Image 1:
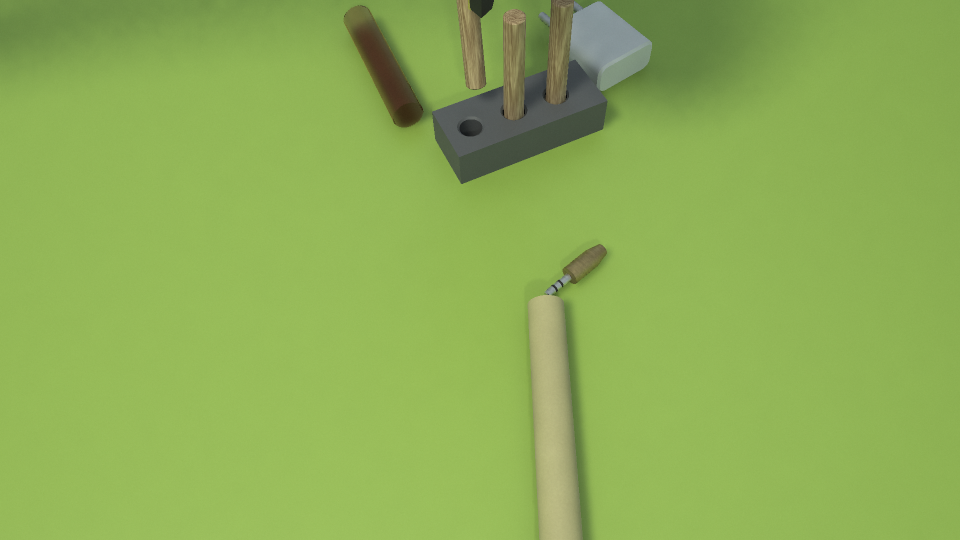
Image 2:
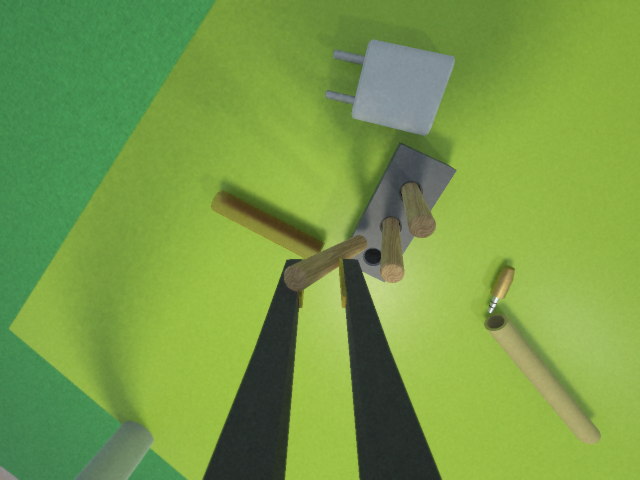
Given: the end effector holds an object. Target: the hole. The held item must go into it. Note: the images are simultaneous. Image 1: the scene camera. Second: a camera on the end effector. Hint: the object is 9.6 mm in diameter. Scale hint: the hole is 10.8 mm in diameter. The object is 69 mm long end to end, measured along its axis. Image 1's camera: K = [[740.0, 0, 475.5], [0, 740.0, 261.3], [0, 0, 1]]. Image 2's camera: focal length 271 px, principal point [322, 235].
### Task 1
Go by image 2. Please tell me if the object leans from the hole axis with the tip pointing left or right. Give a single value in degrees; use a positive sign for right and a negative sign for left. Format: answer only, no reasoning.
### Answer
15.3
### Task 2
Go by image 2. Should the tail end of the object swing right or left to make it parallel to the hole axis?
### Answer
Right
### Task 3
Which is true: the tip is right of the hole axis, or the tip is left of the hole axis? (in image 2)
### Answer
Left
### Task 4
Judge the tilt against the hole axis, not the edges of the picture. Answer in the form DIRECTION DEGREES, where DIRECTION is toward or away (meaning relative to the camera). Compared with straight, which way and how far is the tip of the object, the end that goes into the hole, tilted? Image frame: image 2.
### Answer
away 9.9
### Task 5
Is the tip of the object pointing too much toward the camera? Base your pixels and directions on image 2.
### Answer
No
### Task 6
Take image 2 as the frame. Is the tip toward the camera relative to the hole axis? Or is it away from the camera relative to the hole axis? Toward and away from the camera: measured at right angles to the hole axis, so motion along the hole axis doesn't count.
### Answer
Toward
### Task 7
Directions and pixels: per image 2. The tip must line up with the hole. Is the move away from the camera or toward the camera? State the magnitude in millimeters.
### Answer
Away, 12.6 mm
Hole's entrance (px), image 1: [470, 126]
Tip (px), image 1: [476, 85]
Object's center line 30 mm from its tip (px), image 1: [469, 23]
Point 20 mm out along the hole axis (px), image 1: [468, 95]
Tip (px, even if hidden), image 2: [359, 243]
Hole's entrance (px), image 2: [373, 256]
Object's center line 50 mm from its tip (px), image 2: [319, 265]
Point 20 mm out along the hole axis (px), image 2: [371, 272]
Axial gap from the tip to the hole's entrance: 10.9 mm
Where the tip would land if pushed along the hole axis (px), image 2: [361, 236]
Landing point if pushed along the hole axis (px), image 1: [477, 102]
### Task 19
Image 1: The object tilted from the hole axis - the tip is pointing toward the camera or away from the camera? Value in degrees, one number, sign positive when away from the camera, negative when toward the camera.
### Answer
-18.0
